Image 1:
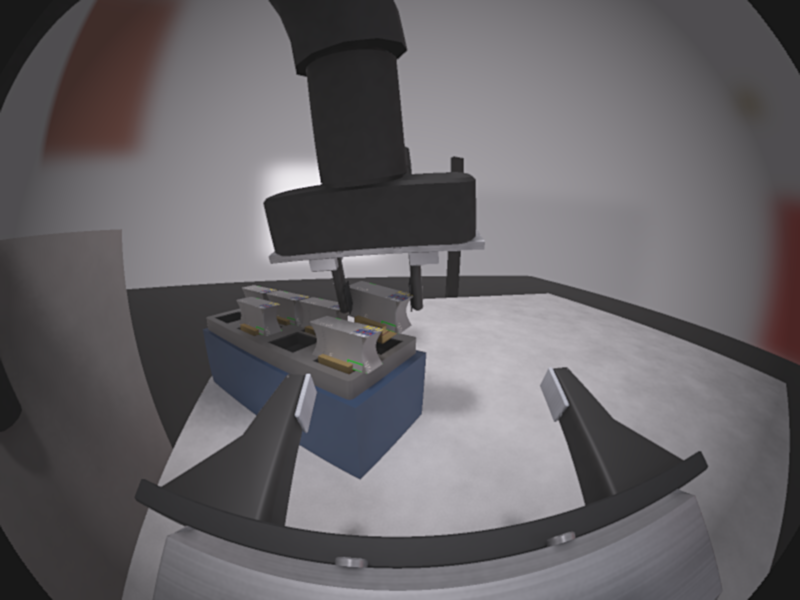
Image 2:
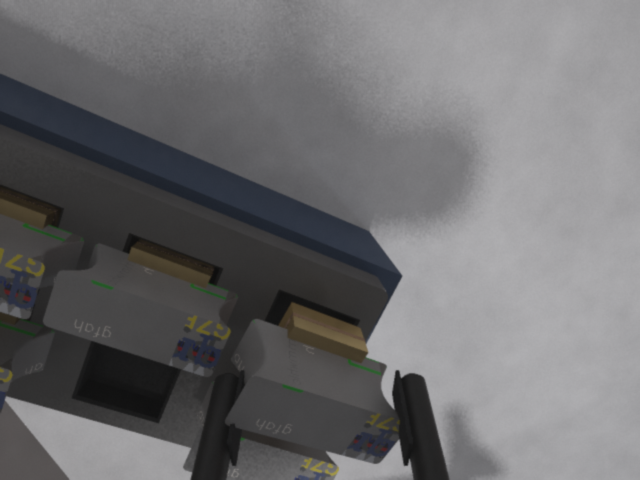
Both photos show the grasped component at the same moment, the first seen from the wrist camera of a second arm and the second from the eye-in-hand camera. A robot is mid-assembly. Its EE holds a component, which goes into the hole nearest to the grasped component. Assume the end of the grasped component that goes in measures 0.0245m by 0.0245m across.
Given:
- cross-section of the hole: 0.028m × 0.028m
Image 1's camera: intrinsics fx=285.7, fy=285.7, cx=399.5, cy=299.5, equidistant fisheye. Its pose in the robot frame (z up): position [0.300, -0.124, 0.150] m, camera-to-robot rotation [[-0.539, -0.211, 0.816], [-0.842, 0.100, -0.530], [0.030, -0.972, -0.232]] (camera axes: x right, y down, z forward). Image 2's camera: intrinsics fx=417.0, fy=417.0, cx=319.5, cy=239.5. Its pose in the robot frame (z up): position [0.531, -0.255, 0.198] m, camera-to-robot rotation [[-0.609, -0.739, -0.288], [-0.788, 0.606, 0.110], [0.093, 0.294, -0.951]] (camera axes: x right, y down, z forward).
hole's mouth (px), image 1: (375, 343)
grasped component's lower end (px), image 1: (378, 332)
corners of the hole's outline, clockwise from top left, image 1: (347, 344), (370, 333), (401, 341), (380, 354)
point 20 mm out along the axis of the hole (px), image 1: (375, 316)
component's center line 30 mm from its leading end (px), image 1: (379, 293)
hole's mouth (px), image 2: (302, 342)
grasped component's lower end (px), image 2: (308, 342)
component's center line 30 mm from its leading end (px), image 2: (319, 417)
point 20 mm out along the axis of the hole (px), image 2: (306, 377)
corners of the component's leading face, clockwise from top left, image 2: (292, 302), (357, 326), (322, 378), (260, 357)
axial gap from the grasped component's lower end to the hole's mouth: 6.9 mm
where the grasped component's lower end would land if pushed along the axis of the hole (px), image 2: (307, 331)
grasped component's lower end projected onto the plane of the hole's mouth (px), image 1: (378, 341)
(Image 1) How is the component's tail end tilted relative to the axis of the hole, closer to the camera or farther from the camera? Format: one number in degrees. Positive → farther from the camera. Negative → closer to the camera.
-8
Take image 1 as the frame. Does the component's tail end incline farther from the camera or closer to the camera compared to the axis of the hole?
closer
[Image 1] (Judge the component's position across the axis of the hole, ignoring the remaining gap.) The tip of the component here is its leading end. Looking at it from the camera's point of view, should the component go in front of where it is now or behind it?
front
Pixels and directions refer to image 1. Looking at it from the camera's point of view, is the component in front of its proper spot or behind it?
behind
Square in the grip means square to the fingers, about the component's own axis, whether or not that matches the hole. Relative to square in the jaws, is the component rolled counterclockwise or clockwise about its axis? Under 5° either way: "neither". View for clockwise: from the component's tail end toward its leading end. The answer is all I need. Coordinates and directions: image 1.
clockwise
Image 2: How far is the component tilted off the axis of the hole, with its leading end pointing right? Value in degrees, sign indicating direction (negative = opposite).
-1
